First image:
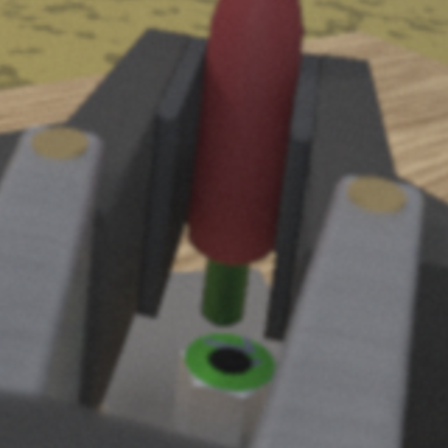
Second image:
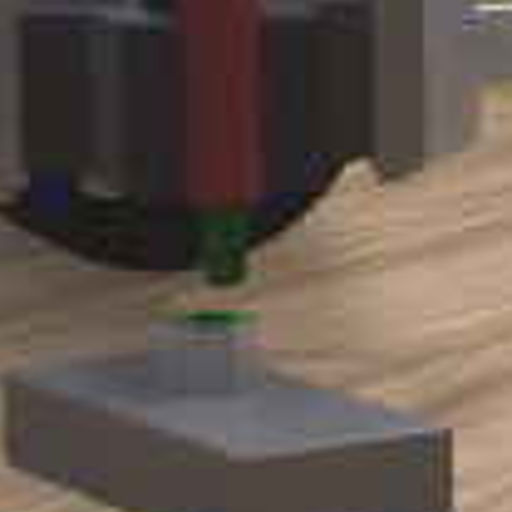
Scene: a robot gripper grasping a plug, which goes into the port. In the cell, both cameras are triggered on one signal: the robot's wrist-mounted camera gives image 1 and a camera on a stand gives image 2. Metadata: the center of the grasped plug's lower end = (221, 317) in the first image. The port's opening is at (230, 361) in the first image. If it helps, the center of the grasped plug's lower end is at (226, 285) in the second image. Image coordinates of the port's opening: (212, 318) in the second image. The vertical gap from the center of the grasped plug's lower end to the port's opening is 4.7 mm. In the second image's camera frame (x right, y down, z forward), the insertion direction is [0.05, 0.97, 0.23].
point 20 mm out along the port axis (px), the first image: (249, 210)
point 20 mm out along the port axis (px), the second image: (209, 168)
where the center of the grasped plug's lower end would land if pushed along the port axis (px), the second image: (227, 319)
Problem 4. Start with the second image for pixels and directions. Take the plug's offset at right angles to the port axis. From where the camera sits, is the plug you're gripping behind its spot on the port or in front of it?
In front
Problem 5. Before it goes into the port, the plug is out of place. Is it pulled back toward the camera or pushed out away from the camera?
Pulled back
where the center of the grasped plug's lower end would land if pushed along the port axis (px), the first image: (217, 351)
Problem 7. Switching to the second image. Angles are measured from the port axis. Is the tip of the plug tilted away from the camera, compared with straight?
No
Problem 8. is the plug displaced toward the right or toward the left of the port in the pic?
toward the right
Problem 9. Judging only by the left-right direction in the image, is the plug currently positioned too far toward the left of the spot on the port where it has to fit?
No
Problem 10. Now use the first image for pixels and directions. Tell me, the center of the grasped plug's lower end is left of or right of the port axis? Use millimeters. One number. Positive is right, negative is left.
-2
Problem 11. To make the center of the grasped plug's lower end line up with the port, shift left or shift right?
right
